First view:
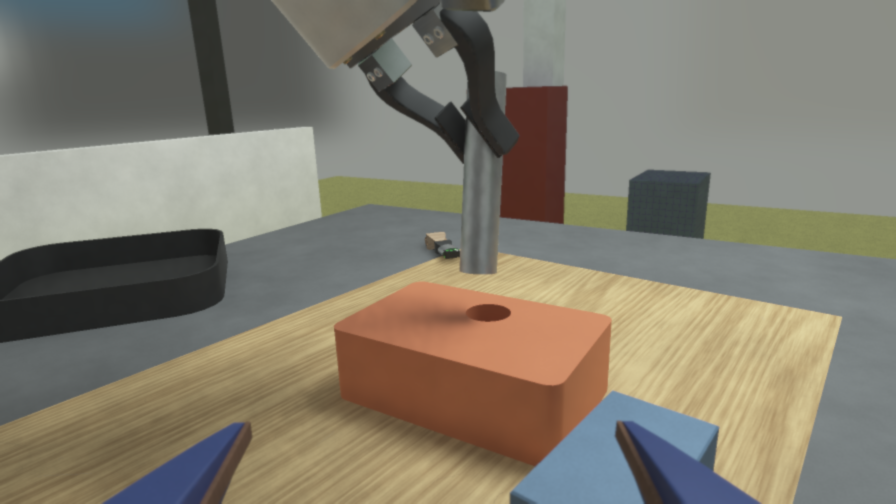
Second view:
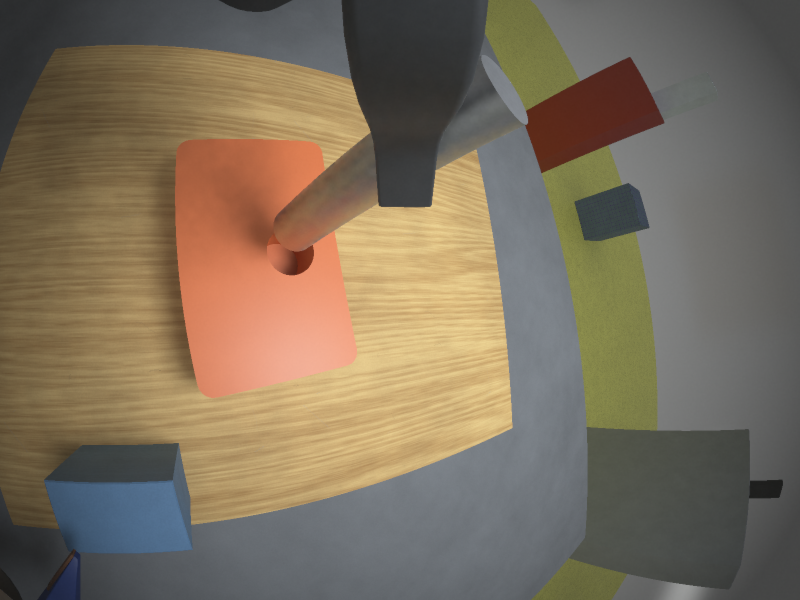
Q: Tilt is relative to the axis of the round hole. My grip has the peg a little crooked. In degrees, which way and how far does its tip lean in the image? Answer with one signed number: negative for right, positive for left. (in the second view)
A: 9.7°

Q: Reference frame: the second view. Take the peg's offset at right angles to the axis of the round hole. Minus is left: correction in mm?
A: 5.8 mm

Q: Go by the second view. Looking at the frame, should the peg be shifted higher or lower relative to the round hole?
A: Lower

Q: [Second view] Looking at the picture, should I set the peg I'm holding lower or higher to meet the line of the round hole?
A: lower

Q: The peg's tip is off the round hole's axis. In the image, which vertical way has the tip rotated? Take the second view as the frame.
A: Down

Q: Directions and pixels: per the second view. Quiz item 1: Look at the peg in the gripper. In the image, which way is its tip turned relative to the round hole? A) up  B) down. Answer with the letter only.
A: B

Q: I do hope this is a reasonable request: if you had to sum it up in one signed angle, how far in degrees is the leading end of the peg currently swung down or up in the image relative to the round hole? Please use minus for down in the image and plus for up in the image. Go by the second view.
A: -4.1°
